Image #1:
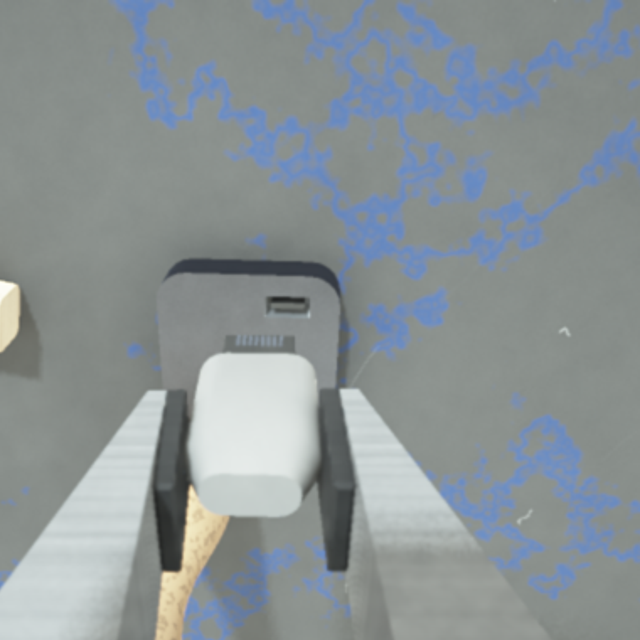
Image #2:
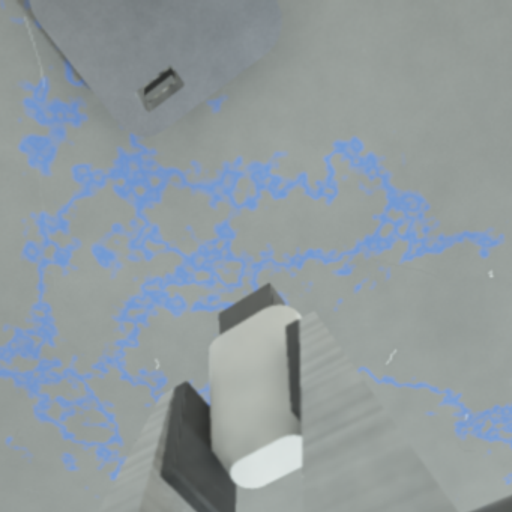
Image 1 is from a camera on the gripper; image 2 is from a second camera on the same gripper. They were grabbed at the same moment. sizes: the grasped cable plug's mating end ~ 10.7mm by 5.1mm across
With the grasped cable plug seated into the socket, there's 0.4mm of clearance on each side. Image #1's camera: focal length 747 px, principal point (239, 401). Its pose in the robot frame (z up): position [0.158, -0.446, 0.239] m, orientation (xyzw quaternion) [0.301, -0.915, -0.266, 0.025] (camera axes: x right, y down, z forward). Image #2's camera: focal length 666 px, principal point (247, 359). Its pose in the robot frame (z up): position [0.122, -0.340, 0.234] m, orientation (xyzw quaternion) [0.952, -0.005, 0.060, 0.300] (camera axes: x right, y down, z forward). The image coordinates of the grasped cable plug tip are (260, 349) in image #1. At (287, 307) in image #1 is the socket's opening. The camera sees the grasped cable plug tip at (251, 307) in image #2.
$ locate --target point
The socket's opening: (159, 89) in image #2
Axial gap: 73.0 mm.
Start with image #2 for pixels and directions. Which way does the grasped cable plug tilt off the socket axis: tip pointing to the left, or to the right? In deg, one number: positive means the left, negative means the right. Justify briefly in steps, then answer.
Tip at (251, 307)
30 mm back along its center line: (267, 424)
If it were straight, that would be at (277, 418)
The difference has a component of 11.3 px to the left
At about 7.23 px/mm, that's 11.3 / 7.23 = 1.6 mm
Its back end leans asin(1.6 / 30) = 3° that way, so its tip points to the right
Final answer: -3

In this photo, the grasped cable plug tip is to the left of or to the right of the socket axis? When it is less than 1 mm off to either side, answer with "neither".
Right

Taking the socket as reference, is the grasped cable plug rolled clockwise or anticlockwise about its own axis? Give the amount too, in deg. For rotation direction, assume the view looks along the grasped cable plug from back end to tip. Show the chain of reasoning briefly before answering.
Across its tip, its midline runs from (226, 322) to (277, 291)
Matched to the socket, that would run from (226, 322) to (277, 291)
So it's rolled about 0°
Final answer: 0°

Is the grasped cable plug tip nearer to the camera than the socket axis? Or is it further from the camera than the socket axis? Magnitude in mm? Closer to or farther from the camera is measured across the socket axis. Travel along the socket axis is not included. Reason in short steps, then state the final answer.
Image #2: tip at (251, 307), socket at (159, 89)
Image #1: tip at (260, 349), socket at (287, 307)
Let g be the gap along the axis, d the offset away from image #2's camera, and s the offset to the right in image #2
s ≈ 11.5 mm
In image #2 it looks 35.1 mm out along the axis: 0.22 g + 0.96 d - 0.14 s = 35.1
In image #1 it looks 7.0 mm out along the axis: 0.4 g - 0.86 d - 0.33 s = 7.0
Solving: g = 73.2 mm, d = 21.5 mm
Final answer: 21.5 mm further

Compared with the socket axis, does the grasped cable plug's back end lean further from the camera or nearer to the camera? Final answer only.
Further

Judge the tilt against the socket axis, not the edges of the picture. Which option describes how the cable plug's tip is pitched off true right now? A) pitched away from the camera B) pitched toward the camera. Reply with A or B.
B
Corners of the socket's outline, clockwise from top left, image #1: (265, 296), (310, 297), (309, 318), (265, 316)
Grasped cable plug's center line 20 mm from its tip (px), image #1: (255, 416)
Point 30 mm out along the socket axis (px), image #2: (160, 124)
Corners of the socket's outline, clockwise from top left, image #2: (133, 93), (170, 64), (185, 85), (148, 113)
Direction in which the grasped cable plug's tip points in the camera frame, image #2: [-0.07, -0.60, 0.80]
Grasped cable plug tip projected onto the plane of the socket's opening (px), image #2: (217, 166)
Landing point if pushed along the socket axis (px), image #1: (287, 214)
